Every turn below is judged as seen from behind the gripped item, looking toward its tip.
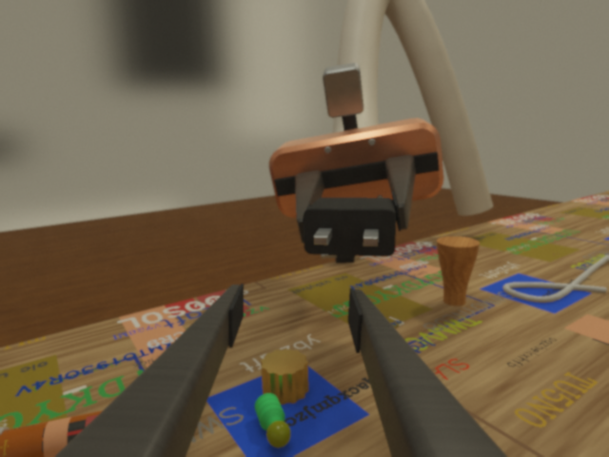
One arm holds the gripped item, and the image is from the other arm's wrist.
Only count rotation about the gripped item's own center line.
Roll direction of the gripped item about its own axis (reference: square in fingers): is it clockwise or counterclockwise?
Counterclockwise
